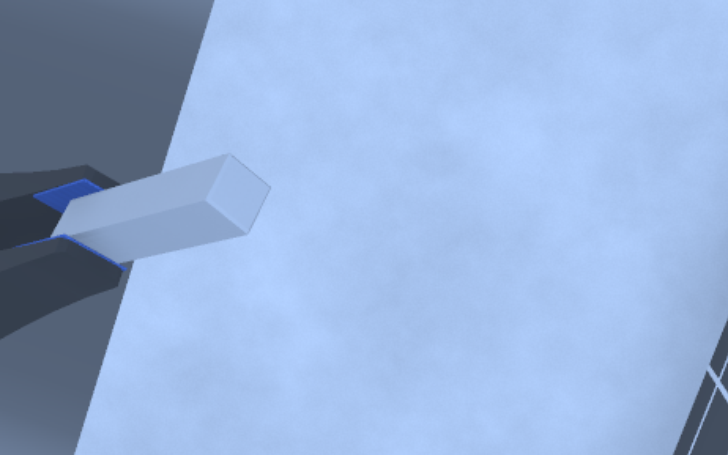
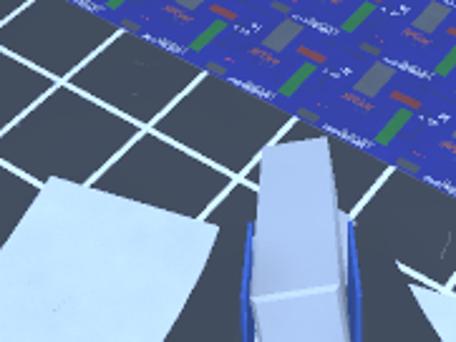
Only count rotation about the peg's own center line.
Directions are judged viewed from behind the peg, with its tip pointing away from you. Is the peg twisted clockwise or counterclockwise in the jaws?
counterclockwise

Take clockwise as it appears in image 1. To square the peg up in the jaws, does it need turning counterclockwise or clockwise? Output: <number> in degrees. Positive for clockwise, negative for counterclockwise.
-8.8

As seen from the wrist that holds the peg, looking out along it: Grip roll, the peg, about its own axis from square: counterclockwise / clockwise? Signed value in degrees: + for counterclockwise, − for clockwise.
8.8

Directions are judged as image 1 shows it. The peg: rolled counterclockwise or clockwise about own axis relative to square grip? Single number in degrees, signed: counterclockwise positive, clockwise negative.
-8.8
